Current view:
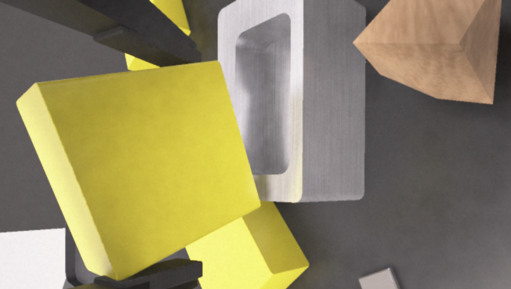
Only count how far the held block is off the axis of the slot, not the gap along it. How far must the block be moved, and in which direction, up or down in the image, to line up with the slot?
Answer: 20 mm up
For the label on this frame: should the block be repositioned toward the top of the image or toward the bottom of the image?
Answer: Top
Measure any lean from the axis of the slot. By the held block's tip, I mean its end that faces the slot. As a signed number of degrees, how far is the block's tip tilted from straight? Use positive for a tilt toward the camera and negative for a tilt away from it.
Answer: -5.5°
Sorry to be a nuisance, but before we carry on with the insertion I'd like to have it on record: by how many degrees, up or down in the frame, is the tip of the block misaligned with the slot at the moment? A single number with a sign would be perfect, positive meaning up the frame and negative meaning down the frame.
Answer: +19.2°
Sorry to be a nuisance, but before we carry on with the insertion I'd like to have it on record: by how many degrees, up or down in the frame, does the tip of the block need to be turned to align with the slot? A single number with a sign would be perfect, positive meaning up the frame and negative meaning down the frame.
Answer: -19.2°
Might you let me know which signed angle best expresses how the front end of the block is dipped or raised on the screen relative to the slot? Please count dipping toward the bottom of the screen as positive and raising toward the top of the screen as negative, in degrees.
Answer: -19.2°
